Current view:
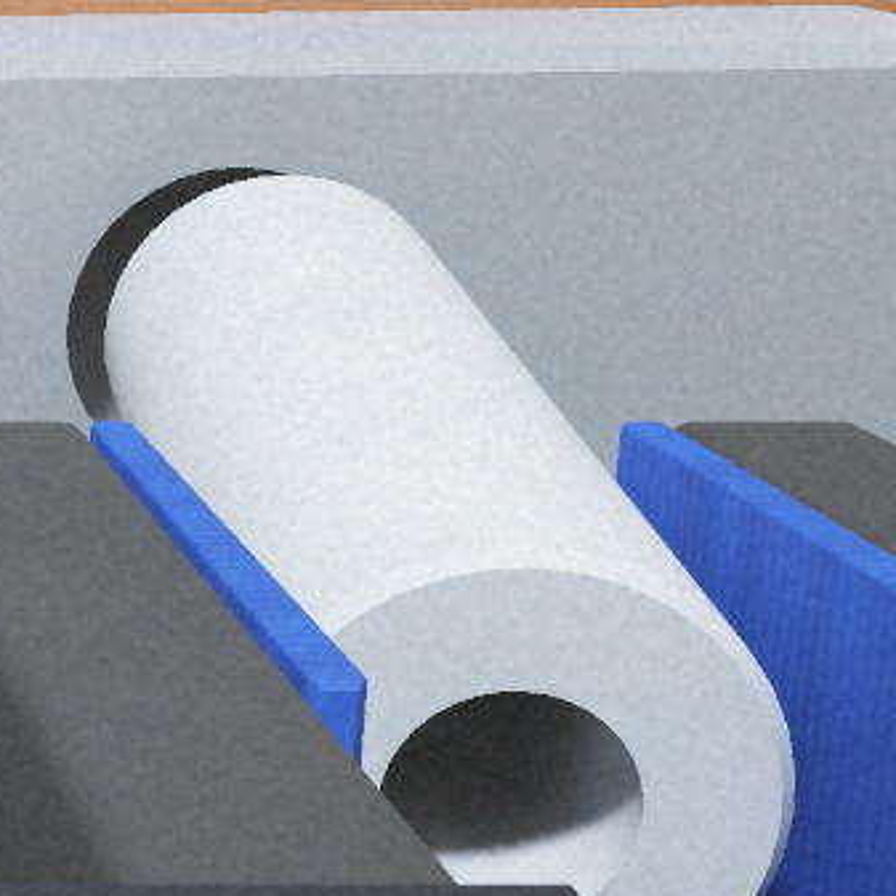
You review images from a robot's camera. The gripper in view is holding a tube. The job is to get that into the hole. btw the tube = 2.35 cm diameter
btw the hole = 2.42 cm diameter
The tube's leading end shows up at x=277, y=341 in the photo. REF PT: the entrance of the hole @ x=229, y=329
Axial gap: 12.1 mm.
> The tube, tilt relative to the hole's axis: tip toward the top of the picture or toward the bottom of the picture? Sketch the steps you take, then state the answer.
Tip at x=277, y=341
50 mm back along its center line: x=413, y=614
If it were straight, that would be at x=560, y=565
The difference has a component of 53.3 px toward the bottom of the picture
At about 18.84 px/mm, that's 53.3 / 18.84 = 2.8 mm
Its back end leans asin(2.8 / 50) = 3° that way, so its tip points toward the top of the picture
=> Up
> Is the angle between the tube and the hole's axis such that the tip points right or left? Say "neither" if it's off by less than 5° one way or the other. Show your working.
Tip at x=277, y=341
50 mm back along its center line: x=413, y=614
If it were straight, that would be at x=560, y=565
The difference has a component of 138.5 px left
At about 19.68 px/mm, that's 138.5 / 19.68 = 7.0 mm
Its back end leans asin(7.0 / 50) = 8° that way, so its tip points right
=> Right
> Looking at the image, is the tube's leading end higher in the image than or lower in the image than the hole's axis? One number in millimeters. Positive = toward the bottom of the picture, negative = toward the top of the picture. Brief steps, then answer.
Tip at x=277, y=341, hole at x=229, y=329
Gap along the axis ≈ 12.1 mm
Pushed straight in, it lands at x=231, y=304
Its miss has a component of 24.6 px toward the top of the picture
Scale that way ≈ 13.24 px/mm
Offset = 24.6 / 13.24 = 1.9 mm
=> -1.9
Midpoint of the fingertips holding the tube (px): x=362, y=587
